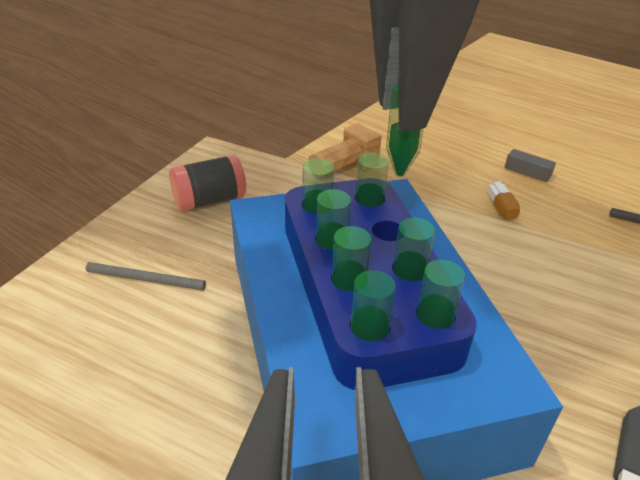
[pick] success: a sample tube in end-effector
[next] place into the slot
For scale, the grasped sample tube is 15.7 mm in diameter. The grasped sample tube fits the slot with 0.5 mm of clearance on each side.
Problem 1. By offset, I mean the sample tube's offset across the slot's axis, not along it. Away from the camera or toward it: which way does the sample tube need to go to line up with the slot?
toward

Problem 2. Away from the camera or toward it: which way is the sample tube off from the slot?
away

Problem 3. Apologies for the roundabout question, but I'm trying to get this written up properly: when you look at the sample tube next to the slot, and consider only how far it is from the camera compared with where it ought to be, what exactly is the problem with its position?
It's too far from the camera

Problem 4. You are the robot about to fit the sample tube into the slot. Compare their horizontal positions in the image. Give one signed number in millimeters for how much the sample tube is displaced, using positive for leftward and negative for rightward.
-1.9 mm

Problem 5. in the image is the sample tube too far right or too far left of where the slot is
too far right

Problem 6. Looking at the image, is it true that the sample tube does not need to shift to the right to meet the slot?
Yes
